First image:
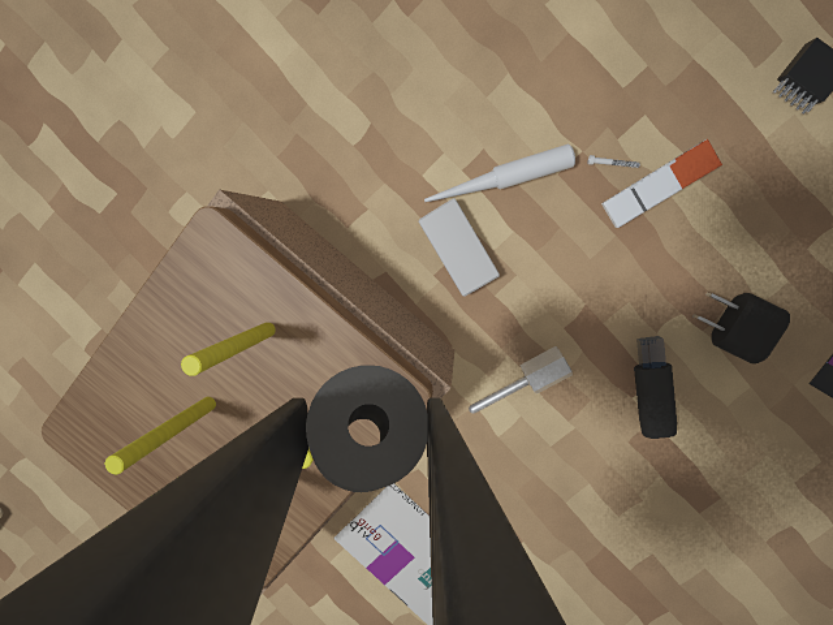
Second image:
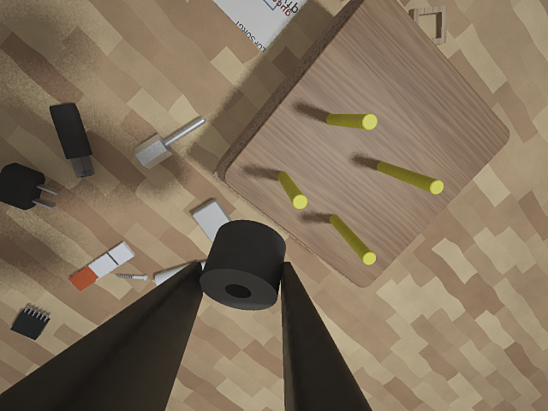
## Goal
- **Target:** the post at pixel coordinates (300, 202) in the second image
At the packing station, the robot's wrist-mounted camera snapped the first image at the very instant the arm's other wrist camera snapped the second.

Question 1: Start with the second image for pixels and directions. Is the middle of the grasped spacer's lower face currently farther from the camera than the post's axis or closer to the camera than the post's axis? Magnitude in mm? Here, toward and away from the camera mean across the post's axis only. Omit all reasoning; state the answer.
farther, 5.8 mm
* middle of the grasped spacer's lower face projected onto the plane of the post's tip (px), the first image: [371, 420]
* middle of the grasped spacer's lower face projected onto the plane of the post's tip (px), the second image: [250, 232]
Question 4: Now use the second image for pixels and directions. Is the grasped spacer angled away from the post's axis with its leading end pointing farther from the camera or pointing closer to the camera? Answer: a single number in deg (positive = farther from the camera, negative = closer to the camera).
-25.8
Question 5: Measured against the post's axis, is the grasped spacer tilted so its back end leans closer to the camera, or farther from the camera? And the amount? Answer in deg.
farther, 25.8 deg
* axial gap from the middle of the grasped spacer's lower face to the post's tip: 11.4 mm
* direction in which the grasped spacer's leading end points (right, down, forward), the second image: [0.17, -0.71, 0.68]
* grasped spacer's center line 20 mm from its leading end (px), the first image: [368, 425]
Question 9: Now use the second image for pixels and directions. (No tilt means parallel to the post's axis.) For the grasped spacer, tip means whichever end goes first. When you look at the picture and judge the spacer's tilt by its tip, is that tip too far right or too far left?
The tip is too far right.
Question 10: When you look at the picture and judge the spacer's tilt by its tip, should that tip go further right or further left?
The tip should go further left.
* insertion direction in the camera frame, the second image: [-0.10, -0.27, 0.96]
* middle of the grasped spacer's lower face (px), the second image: [251, 242]
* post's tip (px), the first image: [301, 459]
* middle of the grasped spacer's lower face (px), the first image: [362, 436]
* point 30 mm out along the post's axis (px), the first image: [258, 516]
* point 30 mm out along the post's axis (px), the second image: [316, 226]
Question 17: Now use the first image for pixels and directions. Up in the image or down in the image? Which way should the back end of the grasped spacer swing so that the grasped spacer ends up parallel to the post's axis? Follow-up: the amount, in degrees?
down, 30.0 deg
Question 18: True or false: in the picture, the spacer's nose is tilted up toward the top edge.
False
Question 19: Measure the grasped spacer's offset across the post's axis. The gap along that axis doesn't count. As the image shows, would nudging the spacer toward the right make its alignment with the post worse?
Yes
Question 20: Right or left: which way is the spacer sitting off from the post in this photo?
right
